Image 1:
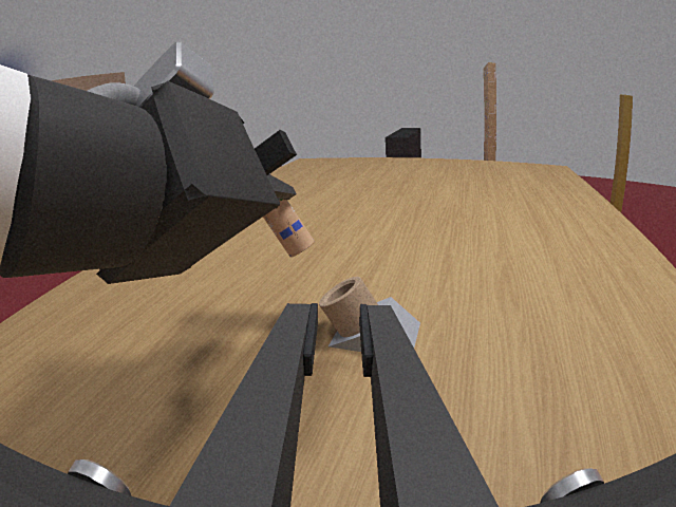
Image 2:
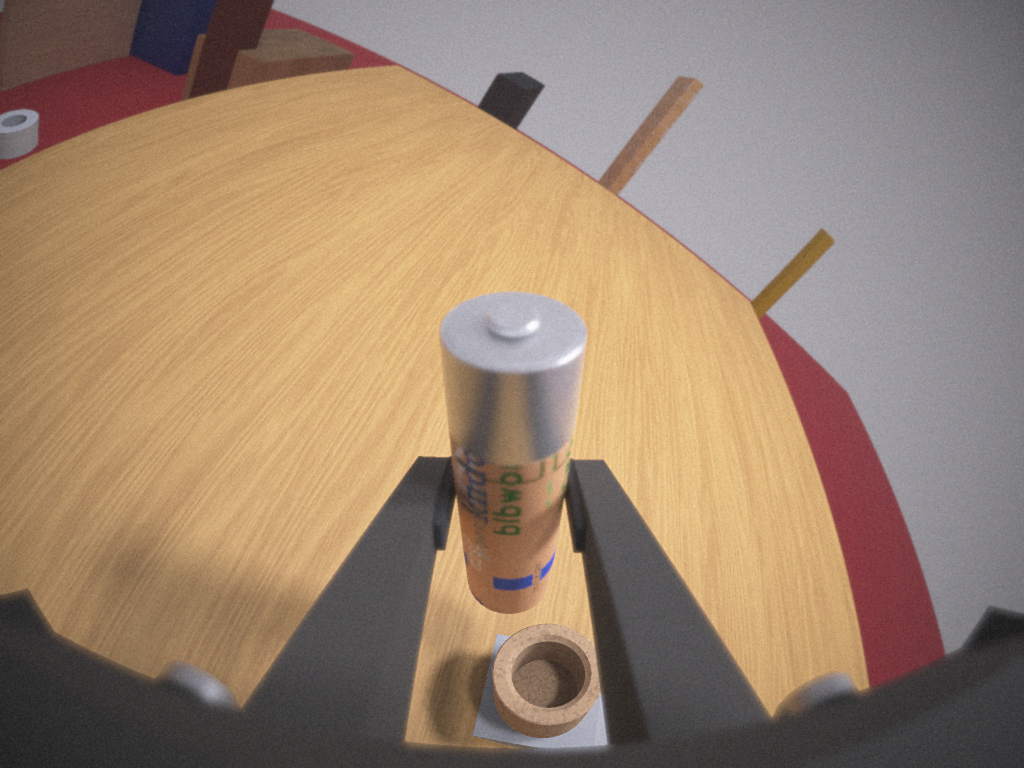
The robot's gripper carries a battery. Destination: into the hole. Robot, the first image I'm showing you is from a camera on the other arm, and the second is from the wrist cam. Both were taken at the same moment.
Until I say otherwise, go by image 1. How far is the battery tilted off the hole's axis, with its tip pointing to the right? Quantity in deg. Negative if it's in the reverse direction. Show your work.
Tip at [302, 249]
30 mm back along its center line: [275, 209]
If it were straight, that would be at [275, 209]
The difference has a component of 0.2 px to the left
At about 1.63 px/mm, that's 0.2 / 1.63 = 0.1 mm
Its tail end leans asin(0.1 / 30) = 0° that way
Answer: 0

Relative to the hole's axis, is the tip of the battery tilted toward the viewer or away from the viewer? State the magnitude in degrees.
away, 1 degree

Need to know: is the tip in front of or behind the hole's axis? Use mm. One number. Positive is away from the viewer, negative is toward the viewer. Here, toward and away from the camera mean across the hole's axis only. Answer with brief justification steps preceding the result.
Image 1: tip at [302, 249], hole at [339, 290]
Image 2: tip at [508, 577], hole at [548, 672]
Let g be the gap along the axis, d the offset away from image 1's camera, and s the offset to the right in image 1
s ≈ -4.5 mm
In image 1 it looks 34.1 mm out along the axis: 0.96 g + 0.28 d = 34.1
In image 2 it looks 18.3 mm out along the axis: 0.29 g + 0.73 d + 0.62 s = 18.3
Solving: g = 30.6 mm, d = 16.7 mm
Answer: 16.7

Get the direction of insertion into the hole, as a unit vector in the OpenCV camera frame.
[0.54, 0.83, 0.18]

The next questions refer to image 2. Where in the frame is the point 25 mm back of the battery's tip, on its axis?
[510, 514]

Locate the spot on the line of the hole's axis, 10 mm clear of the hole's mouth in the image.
[552, 661]

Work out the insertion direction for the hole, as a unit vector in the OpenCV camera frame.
[-0.01, 0.79, 0.61]

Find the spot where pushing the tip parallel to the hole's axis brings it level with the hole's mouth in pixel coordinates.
[508, 627]

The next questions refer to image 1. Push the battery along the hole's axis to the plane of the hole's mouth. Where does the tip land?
[329, 288]

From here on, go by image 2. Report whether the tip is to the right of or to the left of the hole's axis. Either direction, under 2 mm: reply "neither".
left
